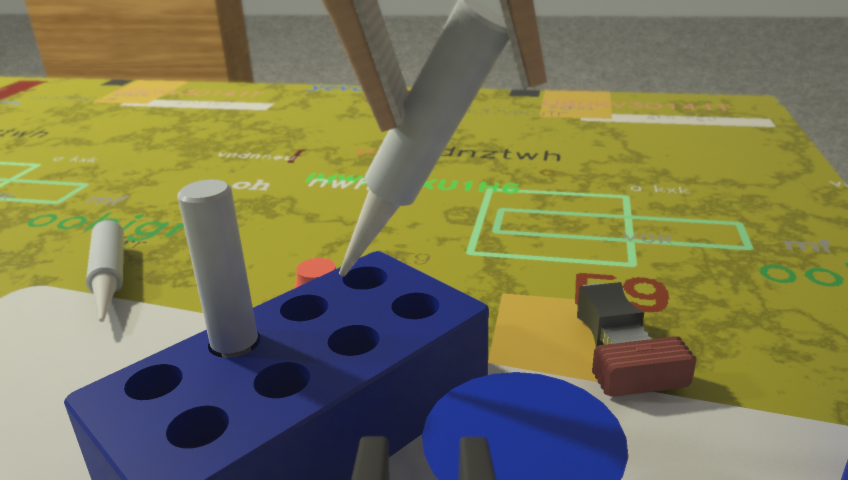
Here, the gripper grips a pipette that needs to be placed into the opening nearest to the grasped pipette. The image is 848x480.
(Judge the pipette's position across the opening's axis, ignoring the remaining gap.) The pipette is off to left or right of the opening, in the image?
Left
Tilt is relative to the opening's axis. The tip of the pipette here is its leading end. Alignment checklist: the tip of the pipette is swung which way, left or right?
left
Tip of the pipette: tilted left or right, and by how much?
Left by 28°
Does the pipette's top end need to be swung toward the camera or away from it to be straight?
The top end needs to be swung away from the camera.
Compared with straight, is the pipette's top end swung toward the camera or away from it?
The top end is swung toward the camera.
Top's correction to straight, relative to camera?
10° away from the camera.
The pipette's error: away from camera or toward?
Toward the camera.
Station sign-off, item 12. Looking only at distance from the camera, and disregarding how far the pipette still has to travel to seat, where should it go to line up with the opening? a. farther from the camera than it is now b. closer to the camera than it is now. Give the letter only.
a
